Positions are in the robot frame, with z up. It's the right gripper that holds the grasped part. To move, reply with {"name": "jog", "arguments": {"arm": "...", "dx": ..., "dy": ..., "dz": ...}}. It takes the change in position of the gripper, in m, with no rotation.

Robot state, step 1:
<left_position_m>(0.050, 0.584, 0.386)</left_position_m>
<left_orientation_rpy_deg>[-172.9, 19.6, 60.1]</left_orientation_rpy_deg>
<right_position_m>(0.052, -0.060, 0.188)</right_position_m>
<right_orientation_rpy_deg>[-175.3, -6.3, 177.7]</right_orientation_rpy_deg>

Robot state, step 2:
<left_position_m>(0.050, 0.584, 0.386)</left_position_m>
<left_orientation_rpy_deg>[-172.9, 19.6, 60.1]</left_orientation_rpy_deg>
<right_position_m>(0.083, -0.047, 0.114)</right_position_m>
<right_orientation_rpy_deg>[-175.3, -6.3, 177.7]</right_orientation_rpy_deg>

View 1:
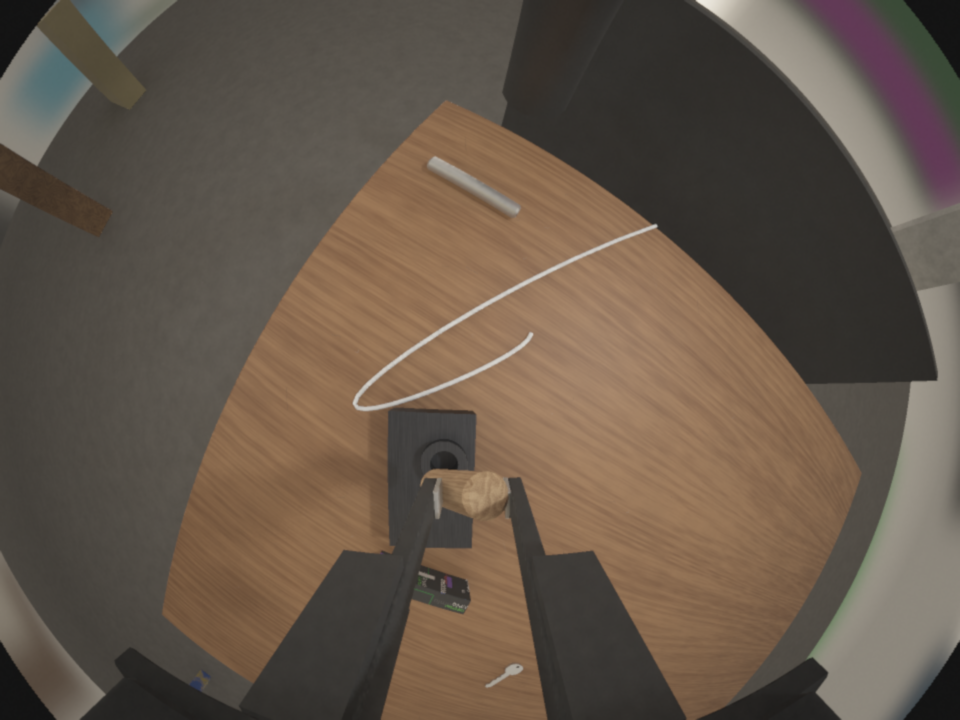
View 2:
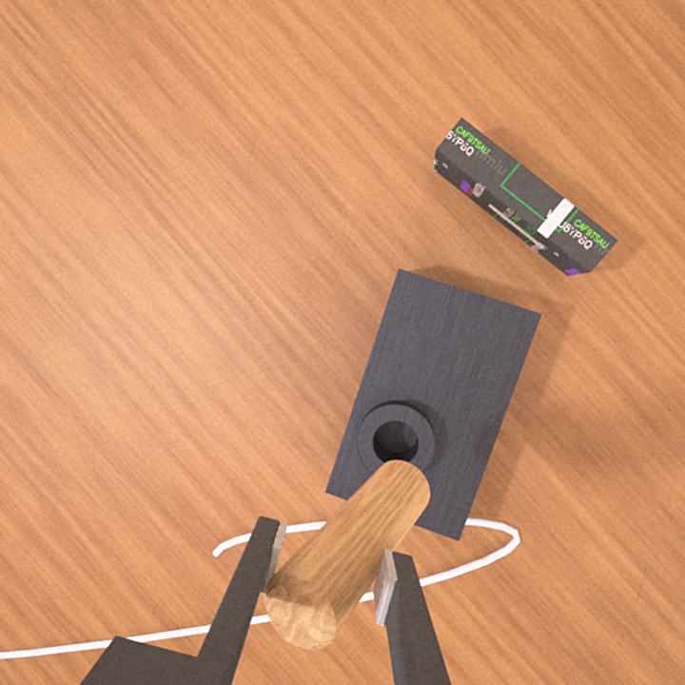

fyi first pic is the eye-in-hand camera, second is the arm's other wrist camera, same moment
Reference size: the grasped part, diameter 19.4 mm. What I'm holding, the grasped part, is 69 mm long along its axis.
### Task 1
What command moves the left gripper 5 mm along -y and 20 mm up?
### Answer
{"name": "jog", "arguments": {"arm": "left", "dx": 0.000, "dy": -0.005, "dz": 0.020}}
